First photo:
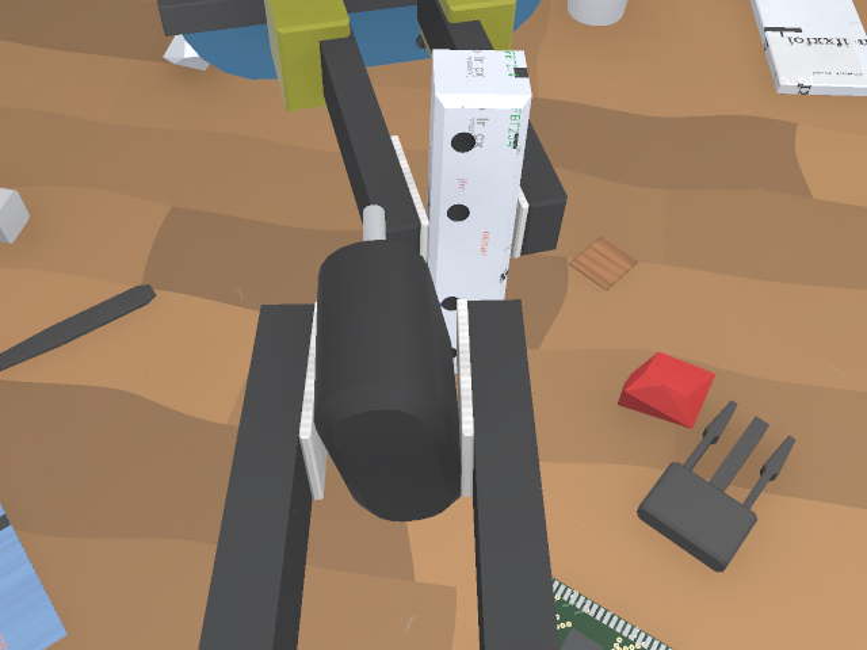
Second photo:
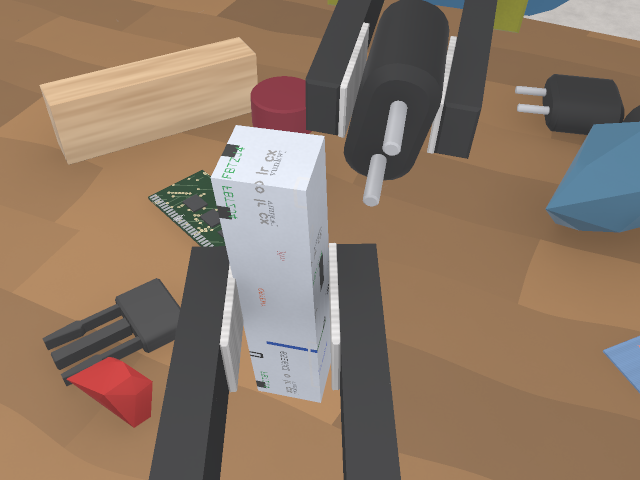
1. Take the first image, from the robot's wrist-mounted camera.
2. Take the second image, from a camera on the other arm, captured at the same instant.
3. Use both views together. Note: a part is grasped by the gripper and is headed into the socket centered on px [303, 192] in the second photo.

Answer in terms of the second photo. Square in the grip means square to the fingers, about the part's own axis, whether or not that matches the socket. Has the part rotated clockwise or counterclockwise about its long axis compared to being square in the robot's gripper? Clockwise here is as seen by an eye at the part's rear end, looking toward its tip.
Counterclockwise
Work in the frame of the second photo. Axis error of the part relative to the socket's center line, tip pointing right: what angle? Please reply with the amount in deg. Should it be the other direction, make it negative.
2
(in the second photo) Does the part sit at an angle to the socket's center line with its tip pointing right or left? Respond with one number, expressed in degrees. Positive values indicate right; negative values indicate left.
2
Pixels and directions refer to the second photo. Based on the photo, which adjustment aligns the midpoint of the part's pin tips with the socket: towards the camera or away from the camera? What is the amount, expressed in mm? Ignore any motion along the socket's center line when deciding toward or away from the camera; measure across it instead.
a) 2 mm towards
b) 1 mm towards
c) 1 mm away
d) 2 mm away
a
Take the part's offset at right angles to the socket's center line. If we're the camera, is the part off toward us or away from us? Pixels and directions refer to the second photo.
away from us
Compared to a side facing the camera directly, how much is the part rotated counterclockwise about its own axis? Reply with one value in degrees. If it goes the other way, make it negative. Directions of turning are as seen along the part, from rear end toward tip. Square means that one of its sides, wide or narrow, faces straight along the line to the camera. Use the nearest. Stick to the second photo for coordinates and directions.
8
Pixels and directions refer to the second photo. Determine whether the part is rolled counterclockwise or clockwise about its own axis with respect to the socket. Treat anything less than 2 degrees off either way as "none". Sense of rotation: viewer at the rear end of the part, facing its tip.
Counterclockwise
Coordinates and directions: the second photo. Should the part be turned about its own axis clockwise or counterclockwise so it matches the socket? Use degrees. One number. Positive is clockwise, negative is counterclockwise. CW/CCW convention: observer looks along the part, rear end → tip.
14
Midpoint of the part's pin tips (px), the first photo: (385, 245)
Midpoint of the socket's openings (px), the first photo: (460, 179)
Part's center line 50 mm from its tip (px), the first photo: (394, 448)
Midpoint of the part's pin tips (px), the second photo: (380, 177)
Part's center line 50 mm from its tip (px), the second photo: (401, 63)
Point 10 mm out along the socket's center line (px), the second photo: (313, 164)
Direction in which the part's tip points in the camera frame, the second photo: [-0.19, 0.75, -0.64]
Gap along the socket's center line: 15 mm
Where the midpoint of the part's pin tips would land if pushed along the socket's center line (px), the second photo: (370, 219)
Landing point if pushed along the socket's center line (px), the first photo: (385, 199)
